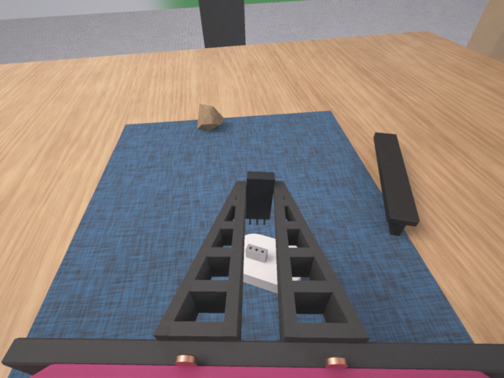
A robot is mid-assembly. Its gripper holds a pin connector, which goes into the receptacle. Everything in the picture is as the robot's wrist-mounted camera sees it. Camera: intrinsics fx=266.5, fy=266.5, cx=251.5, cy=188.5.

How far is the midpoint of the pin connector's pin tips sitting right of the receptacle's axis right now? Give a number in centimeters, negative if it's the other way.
0.0
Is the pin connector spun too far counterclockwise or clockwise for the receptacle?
Counterclockwise
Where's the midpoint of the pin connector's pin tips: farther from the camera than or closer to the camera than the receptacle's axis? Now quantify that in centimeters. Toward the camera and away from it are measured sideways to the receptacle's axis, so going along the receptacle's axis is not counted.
Farther, 0.1 cm
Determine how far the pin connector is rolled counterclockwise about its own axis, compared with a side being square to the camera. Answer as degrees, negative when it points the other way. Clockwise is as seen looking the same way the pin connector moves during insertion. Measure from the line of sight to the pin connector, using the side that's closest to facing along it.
+3.3
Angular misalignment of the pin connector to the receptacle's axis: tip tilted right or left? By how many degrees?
Left, 3.2°
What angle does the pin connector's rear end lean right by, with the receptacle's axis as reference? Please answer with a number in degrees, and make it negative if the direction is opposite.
+3.2
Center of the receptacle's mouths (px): (256, 249)
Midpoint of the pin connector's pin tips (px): (257, 224)
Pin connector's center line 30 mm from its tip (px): (260, 180)
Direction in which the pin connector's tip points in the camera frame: [-0.03, 0.70, 0.72]
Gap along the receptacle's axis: 2.2 cm
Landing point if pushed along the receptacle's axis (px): (257, 248)
